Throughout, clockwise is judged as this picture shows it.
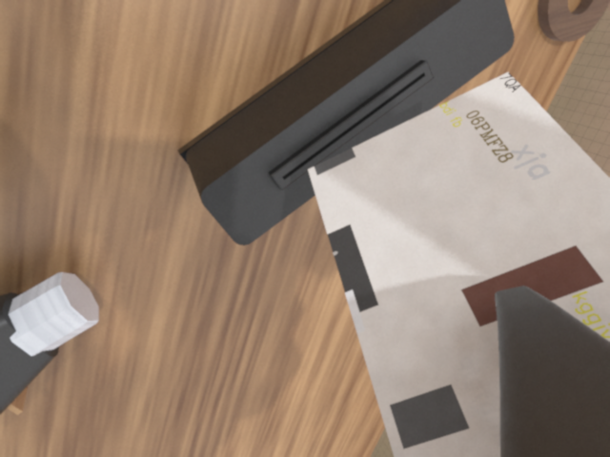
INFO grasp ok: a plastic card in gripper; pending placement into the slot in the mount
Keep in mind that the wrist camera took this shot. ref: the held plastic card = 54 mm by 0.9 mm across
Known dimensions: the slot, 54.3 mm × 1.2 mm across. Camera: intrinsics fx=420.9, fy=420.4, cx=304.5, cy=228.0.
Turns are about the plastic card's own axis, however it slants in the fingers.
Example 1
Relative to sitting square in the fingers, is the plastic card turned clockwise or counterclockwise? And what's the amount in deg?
Counterclockwise, 5°
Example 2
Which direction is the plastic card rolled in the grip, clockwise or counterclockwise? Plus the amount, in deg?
Counterclockwise, 5°
